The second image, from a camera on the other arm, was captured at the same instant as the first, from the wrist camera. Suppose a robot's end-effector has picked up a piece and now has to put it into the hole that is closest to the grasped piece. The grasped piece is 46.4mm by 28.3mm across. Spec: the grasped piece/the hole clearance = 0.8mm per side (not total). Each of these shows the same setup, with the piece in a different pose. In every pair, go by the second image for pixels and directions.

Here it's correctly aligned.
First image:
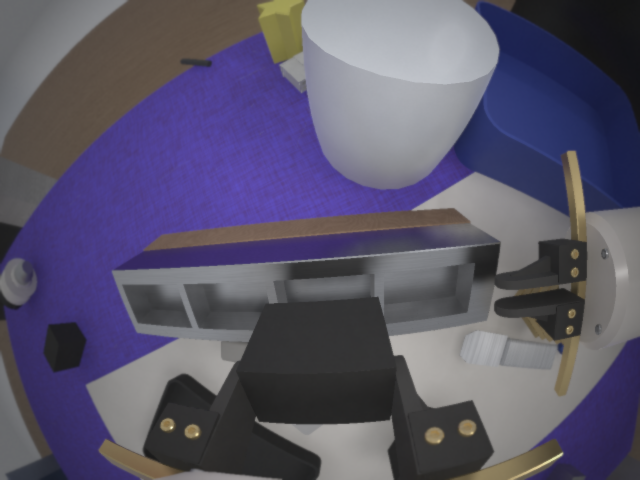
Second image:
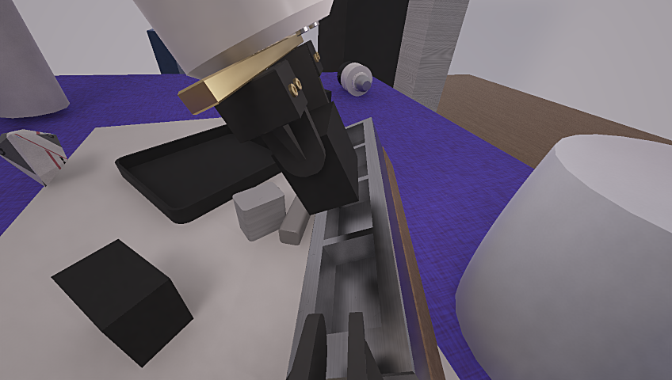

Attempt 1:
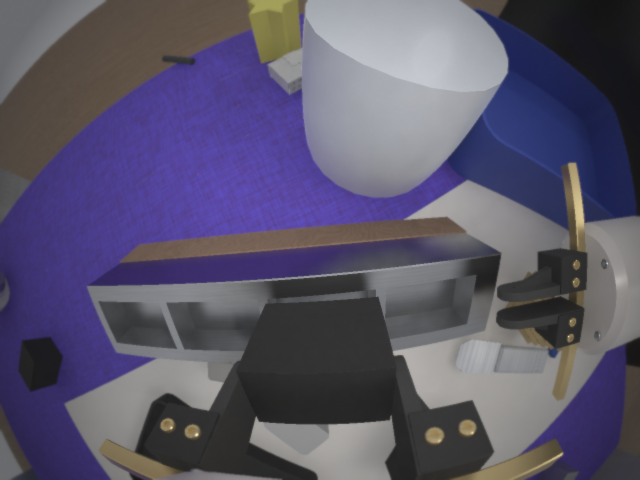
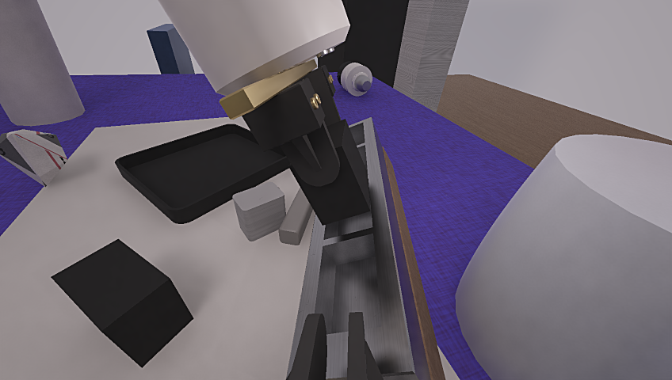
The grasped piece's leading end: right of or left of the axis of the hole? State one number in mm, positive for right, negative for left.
3

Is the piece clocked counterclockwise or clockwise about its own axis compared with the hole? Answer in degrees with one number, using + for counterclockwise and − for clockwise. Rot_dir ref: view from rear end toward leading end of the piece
1.4

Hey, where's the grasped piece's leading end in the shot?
(347, 195)

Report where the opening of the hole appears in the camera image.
(348, 206)

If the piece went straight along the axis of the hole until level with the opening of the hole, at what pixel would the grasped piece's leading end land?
(351, 205)

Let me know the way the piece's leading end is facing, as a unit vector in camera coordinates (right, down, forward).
[0.40, 0.80, 0.45]

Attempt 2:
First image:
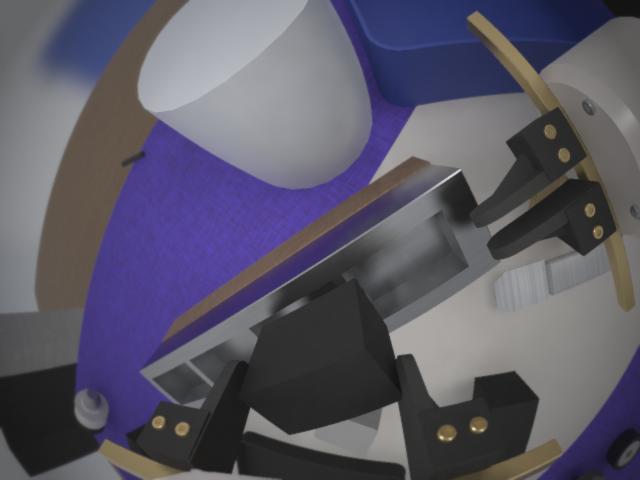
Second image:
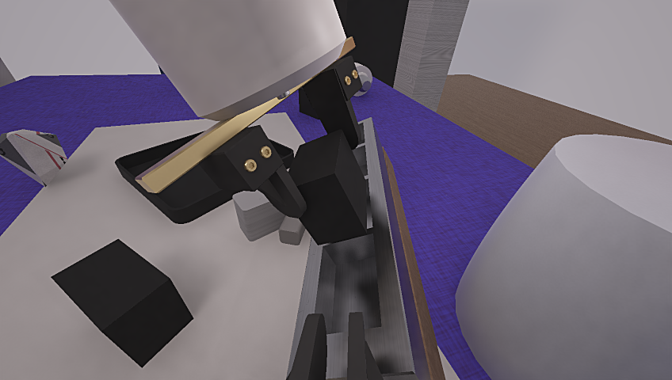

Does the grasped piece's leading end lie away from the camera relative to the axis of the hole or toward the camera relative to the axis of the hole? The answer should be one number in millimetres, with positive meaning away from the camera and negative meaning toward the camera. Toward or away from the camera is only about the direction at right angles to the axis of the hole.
-9

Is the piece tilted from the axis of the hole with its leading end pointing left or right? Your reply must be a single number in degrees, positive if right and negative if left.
1.0

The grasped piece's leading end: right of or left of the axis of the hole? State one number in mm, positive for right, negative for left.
-3

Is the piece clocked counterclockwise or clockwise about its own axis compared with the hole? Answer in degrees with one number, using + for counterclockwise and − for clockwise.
-2.0

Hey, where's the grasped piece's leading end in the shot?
(344, 210)

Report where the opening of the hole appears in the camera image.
(348, 206)

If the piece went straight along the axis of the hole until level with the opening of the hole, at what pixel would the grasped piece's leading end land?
(347, 216)

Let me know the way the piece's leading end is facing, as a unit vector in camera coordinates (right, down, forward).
[0.41, 0.74, 0.52]

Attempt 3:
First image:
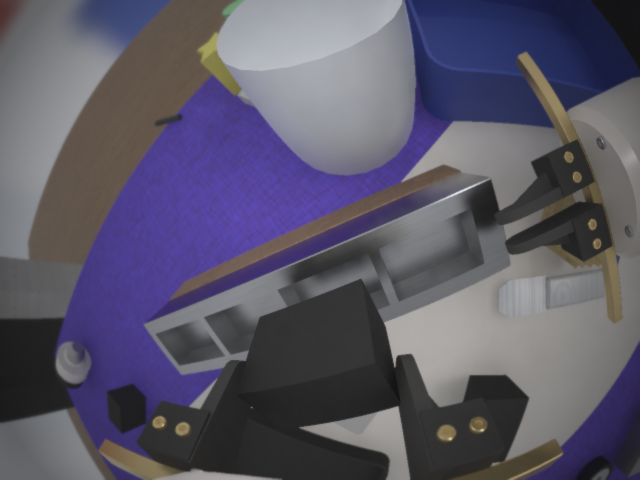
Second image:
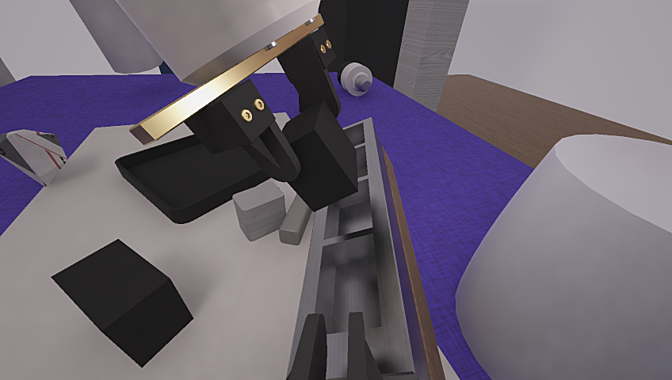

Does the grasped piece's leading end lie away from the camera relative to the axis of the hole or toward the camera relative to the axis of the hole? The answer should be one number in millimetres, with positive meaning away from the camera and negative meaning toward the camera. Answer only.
3

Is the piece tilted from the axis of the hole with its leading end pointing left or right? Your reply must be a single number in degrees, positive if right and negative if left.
8.5

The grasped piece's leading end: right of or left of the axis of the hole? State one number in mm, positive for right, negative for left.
2

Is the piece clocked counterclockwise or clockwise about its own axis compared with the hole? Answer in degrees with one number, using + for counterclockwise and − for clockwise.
0.8

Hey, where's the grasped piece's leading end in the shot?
(337, 178)

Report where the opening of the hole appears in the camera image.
(348, 206)

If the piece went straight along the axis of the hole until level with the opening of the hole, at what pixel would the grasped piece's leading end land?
(349, 202)

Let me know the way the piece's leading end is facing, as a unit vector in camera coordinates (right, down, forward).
[0.54, 0.70, 0.48]

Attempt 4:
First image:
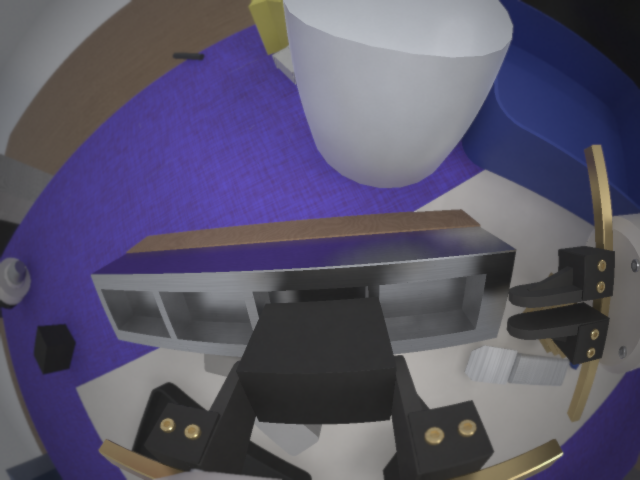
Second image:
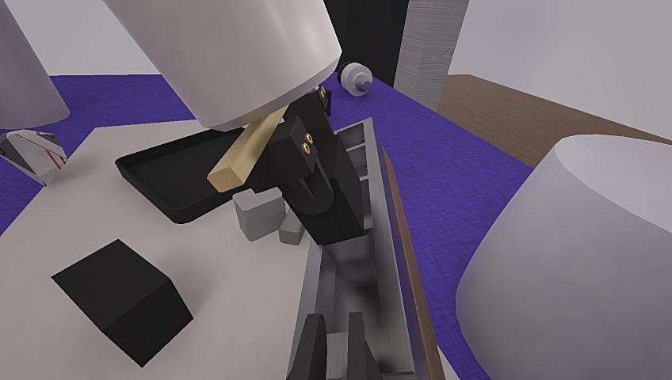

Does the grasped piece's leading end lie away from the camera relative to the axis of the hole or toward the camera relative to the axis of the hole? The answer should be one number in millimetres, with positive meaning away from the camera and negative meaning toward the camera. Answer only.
-3

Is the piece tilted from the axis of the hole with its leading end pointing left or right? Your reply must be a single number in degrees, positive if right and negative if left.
0.6

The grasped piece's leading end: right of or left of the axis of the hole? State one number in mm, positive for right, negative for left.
-5

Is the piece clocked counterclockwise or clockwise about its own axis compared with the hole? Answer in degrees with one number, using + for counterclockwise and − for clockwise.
0.1

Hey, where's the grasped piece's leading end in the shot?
(341, 211)

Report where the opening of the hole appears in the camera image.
(348, 206)

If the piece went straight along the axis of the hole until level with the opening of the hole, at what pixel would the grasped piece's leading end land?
(342, 212)

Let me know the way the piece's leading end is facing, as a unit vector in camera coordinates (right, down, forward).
[0.40, 0.74, 0.55]
